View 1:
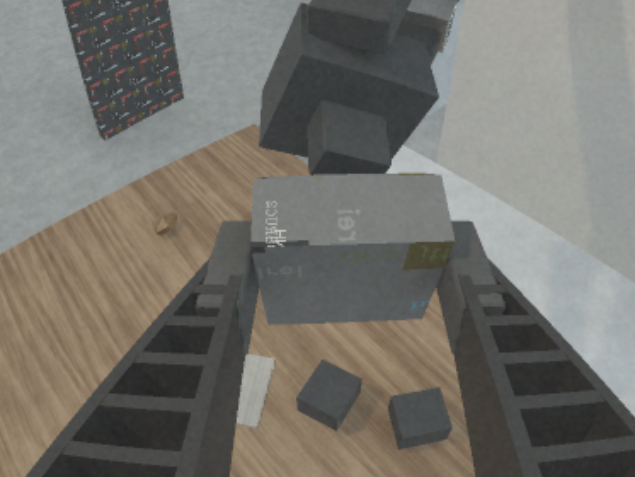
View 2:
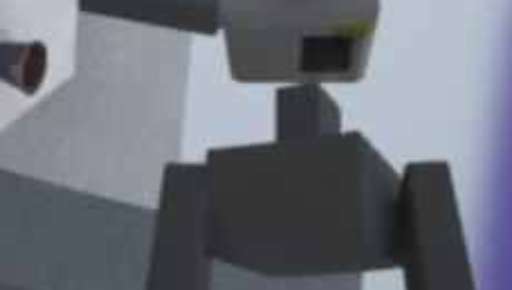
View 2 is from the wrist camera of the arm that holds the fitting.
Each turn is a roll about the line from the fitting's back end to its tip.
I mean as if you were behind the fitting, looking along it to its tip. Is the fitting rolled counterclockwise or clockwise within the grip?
counterclockwise
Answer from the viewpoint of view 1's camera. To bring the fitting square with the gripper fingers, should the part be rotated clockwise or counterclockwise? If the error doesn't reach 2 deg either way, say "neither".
counterclockwise
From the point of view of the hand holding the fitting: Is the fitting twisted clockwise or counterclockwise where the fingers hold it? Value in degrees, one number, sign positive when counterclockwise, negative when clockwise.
+21.5
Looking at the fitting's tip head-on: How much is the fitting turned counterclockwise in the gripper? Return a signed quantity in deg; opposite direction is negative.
-21.5
